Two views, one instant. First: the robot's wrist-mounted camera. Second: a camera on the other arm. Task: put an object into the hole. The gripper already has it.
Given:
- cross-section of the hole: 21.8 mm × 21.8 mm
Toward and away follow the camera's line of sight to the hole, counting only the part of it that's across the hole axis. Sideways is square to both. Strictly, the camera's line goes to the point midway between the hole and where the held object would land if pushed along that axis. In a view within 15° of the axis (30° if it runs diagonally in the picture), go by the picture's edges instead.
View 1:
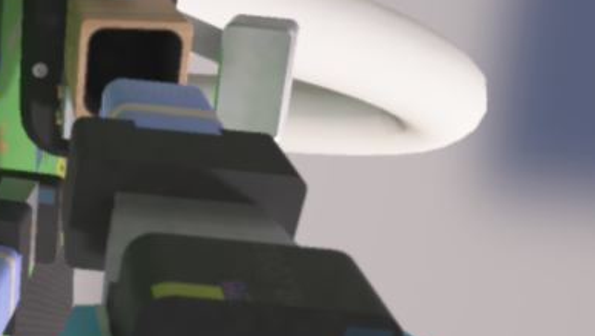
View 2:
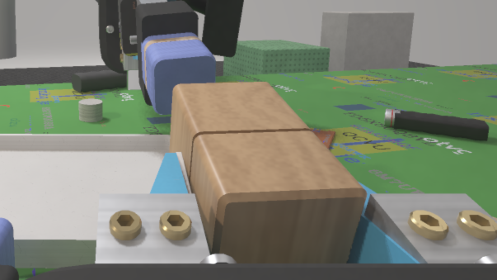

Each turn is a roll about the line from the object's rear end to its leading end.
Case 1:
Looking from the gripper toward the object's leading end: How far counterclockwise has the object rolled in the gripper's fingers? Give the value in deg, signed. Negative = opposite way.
-4
